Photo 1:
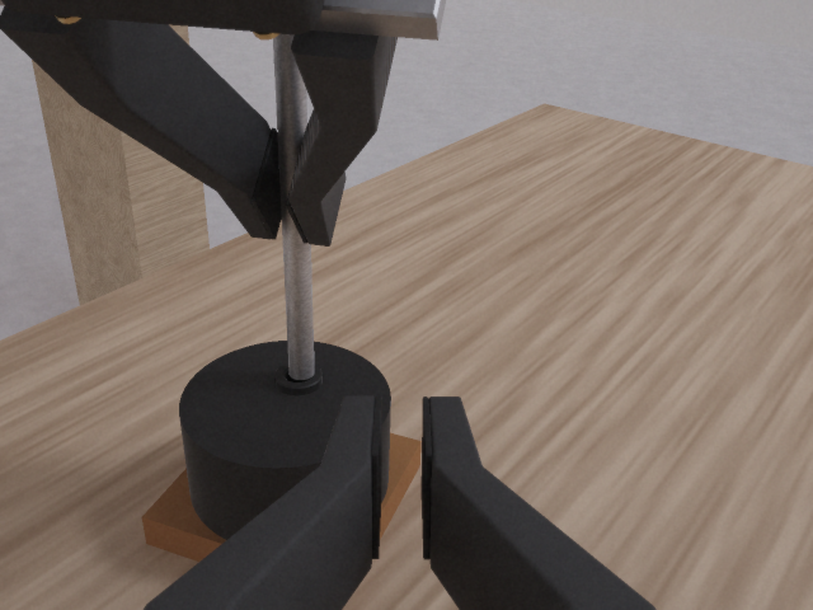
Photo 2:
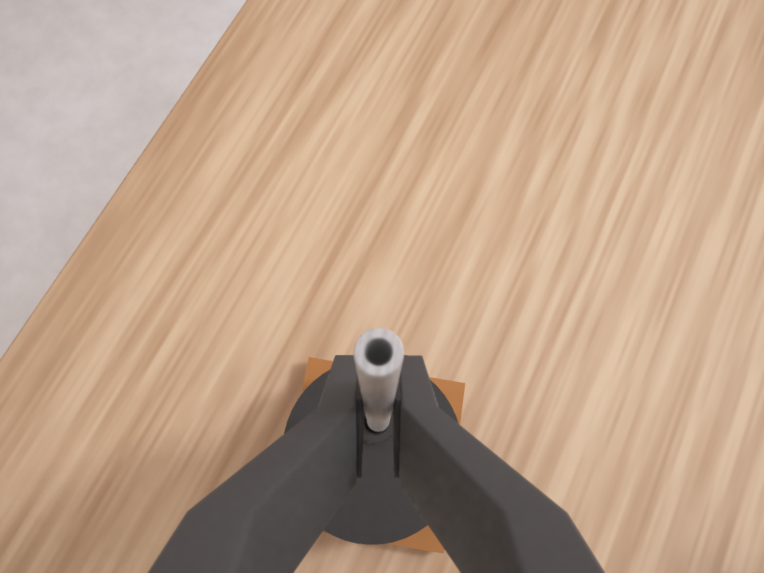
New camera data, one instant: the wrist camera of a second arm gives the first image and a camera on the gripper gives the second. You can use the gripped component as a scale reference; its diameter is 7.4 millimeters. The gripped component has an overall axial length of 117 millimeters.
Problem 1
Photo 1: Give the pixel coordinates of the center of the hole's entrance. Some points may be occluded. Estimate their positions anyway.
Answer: (298,373)
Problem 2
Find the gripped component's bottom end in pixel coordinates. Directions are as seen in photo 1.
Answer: (301,372)
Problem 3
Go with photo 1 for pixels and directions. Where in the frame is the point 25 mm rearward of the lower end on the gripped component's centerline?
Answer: (299,298)
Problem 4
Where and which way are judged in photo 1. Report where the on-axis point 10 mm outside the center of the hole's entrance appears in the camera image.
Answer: (297,344)
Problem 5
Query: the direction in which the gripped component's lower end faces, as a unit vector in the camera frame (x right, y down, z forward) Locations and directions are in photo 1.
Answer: [-0.03, 0.86, 0.51]
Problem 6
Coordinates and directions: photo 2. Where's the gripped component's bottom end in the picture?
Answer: (378,420)
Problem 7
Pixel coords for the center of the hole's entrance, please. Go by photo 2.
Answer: (375,421)
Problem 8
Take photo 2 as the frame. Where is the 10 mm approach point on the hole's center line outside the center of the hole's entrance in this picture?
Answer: (375,418)
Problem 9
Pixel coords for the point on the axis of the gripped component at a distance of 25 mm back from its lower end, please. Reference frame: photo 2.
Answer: (378,412)
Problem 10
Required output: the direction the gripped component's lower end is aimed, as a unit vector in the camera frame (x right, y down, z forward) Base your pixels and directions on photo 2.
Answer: [-0.01, 0.29, 0.96]
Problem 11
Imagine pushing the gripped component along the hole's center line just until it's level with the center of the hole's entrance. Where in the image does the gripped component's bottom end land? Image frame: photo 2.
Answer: (378,420)
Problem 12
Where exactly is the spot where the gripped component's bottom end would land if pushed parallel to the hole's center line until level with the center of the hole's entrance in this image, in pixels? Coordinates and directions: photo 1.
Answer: (301,373)
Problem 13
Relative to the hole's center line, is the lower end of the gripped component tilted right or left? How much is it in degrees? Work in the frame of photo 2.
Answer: 0 degrees
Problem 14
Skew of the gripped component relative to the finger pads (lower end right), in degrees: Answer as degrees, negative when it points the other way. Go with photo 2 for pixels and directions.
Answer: 0
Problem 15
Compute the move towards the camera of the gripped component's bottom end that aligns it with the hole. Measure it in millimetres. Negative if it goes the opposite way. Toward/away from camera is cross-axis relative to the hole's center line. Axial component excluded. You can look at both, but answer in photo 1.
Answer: 0
